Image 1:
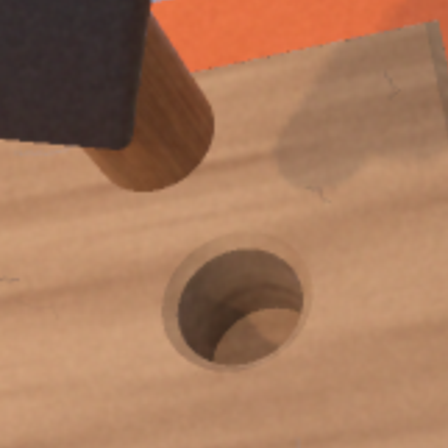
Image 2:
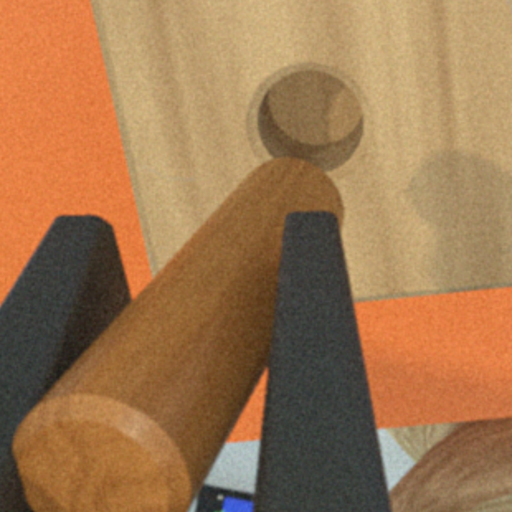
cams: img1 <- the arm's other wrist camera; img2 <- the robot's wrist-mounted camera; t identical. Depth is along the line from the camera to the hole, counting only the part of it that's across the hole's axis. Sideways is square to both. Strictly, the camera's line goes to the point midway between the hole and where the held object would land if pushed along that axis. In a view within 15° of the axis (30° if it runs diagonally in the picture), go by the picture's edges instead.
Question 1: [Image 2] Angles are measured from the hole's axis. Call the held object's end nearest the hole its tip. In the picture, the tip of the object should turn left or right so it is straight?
left
